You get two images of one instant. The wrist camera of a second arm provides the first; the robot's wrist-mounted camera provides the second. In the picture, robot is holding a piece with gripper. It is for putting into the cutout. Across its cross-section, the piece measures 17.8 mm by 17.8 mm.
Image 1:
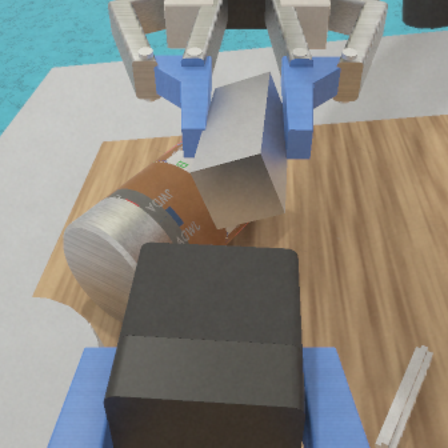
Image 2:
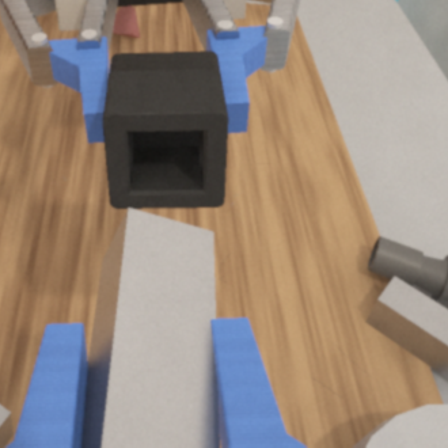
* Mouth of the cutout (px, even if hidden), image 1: (219, 296)
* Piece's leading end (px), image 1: (237, 193)
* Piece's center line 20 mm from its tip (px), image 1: (244, 150)
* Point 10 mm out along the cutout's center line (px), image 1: (222, 258)
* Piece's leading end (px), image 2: (156, 246)
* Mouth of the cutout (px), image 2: (166, 163)
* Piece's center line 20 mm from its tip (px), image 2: (150, 334)
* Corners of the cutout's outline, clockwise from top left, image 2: (126, 133), (204, 132), (202, 192), (130, 193)
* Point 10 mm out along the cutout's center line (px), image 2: (166, 189)
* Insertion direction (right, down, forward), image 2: [0.03, -0.55, 0.83]
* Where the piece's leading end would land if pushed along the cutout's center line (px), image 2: (156, 159)
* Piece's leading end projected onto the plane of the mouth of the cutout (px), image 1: (230, 291)
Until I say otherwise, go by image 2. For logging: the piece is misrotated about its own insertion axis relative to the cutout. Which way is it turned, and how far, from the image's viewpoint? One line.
clockwise 21.5 degrees
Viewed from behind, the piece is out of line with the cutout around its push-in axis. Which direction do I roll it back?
Counterclockwise
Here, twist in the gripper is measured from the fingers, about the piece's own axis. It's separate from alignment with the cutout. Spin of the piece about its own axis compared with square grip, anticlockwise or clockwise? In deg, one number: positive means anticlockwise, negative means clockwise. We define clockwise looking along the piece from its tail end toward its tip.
-21.0
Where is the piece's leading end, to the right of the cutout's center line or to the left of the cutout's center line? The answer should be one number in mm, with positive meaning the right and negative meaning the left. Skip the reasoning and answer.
-2.3
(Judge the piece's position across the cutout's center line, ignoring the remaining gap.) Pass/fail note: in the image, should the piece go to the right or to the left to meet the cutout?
To the right
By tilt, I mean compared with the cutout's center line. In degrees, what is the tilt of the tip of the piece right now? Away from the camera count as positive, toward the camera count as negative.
-6.1°
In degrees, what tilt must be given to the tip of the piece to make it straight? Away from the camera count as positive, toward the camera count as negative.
+6.1°
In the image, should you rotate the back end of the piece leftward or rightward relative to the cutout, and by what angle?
Rightward, 2.6°
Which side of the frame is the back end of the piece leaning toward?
Left
